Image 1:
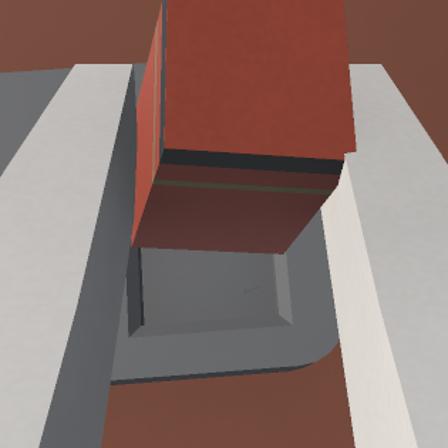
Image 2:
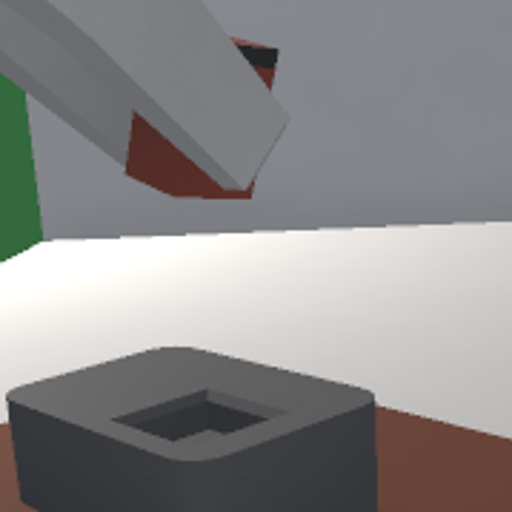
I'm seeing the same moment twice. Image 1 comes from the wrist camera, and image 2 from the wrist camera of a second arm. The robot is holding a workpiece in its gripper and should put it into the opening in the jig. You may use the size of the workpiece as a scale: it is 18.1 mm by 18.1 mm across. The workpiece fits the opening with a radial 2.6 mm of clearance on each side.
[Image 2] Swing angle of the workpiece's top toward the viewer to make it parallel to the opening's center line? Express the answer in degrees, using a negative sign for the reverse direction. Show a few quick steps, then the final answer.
If it were straight, the workpiece would be seen about 83° from end-on
It's seen about 79° from end-on
Its top leans 83 - 79 = 4° toward the viewer, so its leading end points away from the viewer
=> -4
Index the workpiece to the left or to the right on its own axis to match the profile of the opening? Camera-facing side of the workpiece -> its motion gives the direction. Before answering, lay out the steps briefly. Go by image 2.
Across its leading end, its midline runs from (149, 185) to (224, 187)
Matched to the opening, that would run from (151, 186) to (222, 186)
So it's rolled about 4° to the left
=> right
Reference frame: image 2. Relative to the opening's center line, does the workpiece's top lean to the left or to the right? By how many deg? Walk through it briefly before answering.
Leading end at (187, 186)
10 mm back along its center line: (195, 135)
If it were straight, that would be at (183, 134)
The difference has a component of 12.4 px to the right
At about 5.19 px/mm, that's 12.4 / 5.19 = 2.4 mm
Its top leans asin(2.4 / 10) = 14° that way, so its leading end points to the left
=> right, 14 degrees
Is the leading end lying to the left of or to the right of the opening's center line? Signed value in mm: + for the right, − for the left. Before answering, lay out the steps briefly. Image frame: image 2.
Leading end at (187, 186), opening at (199, 415)
Gap along the axis ≈ 47.8 mm
Pushed straight in, it lands at (205, 416)
Its miss has a component of 6.8 px to the right
Scale that way ≈ 4.76 px/mm
Offset = 6.8 / 4.76 = 1.4 mm
=> 1.4
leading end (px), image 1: (208, 179)
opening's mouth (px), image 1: (205, 249)
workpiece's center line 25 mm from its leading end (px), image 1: (252, 83)
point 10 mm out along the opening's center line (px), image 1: (204, 239)
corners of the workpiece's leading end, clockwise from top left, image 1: (136, 107), (277, 117), (283, 254), (131, 247)
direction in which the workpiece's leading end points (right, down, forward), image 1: [-0.19, 0.46, 0.86]
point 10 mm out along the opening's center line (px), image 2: (195, 370)
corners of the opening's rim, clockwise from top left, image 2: (122, 419), (206, 392), (277, 412), (190, 442)
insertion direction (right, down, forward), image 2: [0.09, 0.94, 0.33]
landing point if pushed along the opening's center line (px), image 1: (212, 244)
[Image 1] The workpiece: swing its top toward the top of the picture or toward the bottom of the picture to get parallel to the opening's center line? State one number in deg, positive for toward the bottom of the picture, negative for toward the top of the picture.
9
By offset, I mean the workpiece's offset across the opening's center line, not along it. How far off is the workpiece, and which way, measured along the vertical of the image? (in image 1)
0.9 mm toward the top
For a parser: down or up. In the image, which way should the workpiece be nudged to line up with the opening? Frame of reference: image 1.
down
